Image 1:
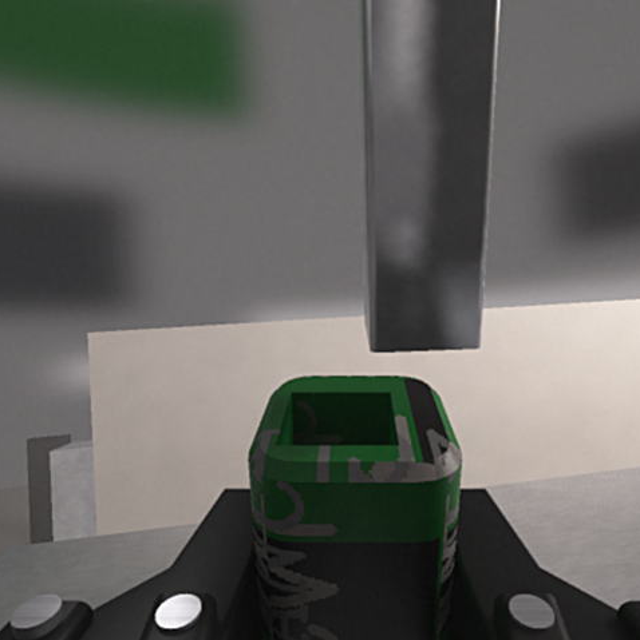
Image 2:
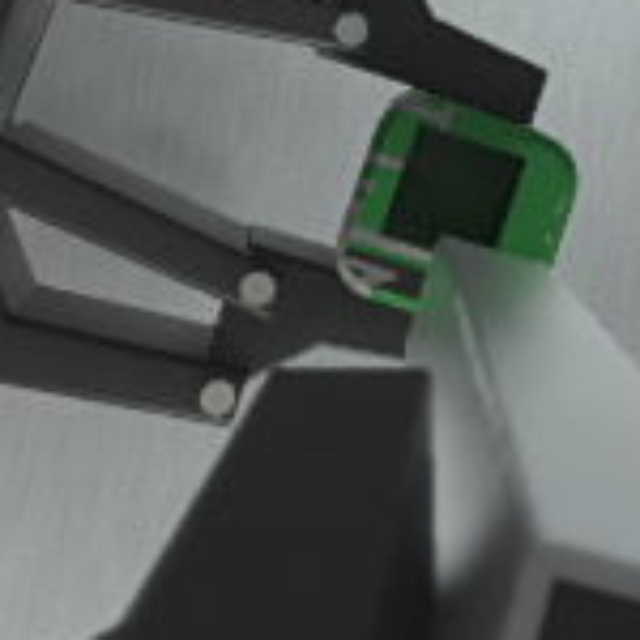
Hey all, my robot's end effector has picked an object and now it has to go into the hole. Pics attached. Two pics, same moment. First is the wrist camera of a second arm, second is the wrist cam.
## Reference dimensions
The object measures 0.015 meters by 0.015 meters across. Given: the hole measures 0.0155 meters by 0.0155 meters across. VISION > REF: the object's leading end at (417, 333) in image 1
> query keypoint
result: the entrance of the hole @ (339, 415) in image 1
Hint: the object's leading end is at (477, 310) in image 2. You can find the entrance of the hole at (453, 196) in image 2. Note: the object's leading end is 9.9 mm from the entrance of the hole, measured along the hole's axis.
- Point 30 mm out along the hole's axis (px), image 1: (336, 192)
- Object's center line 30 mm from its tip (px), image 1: (420, 111)
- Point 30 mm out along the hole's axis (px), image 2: (461, 220)
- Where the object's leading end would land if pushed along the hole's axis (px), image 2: (474, 297)
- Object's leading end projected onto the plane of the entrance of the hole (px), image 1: (415, 394)

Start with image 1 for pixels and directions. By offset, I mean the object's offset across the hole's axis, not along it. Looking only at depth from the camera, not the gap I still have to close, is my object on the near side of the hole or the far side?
It's on the far side.

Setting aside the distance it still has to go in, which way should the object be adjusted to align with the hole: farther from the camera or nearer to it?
Nearer

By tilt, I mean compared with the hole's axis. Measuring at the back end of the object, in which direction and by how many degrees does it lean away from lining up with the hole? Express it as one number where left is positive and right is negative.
+1.7°

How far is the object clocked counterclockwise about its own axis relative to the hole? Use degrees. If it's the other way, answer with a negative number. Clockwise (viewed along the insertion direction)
1.9

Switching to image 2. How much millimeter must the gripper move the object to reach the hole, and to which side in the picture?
3 mm to the left

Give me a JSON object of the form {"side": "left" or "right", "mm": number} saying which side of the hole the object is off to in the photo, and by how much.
{"side": "right", "mm": 3}
